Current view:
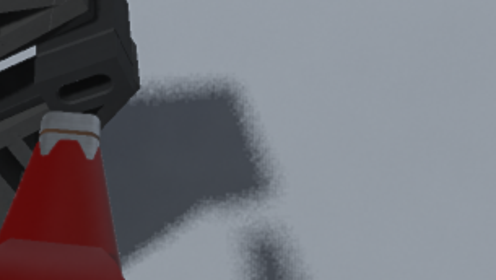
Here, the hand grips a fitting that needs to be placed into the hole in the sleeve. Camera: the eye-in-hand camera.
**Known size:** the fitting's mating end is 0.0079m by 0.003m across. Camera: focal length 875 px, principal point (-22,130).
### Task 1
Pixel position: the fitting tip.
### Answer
(71,120)
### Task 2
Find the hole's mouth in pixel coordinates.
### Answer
(84,89)
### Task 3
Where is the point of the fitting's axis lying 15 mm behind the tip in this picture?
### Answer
(61,205)
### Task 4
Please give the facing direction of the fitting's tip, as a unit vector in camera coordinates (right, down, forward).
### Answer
[0.15, -0.71, 0.69]
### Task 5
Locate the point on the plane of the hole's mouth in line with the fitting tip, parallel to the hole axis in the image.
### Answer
(71,65)
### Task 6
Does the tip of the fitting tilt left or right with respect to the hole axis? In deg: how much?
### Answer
5° right
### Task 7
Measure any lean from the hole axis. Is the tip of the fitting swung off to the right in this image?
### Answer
Yes.
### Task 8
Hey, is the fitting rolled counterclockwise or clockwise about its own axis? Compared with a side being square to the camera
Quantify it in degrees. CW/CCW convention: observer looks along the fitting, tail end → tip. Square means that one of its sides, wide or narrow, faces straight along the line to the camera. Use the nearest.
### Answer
2° counterclockwise
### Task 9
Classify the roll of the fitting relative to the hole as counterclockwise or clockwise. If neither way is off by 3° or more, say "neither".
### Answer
clockwise
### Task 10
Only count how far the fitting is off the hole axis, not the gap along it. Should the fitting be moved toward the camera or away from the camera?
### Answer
away from the camera
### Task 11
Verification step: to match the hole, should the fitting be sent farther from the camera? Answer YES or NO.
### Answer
YES
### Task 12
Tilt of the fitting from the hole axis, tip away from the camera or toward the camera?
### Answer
toward
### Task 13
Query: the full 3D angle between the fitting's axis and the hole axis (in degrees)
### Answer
5
